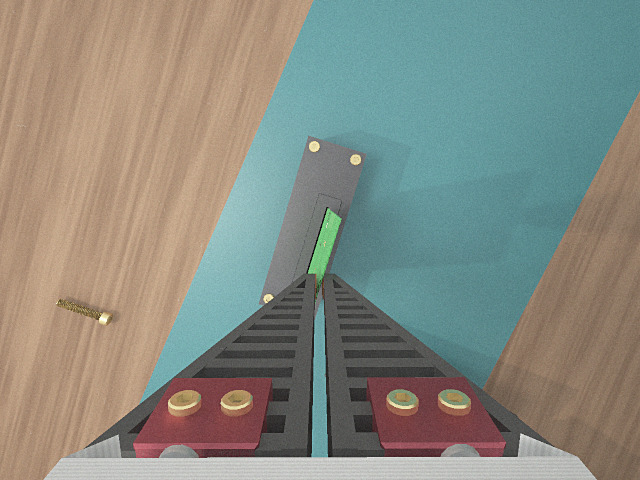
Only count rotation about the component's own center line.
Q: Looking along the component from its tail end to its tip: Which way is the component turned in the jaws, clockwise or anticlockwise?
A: clockwise
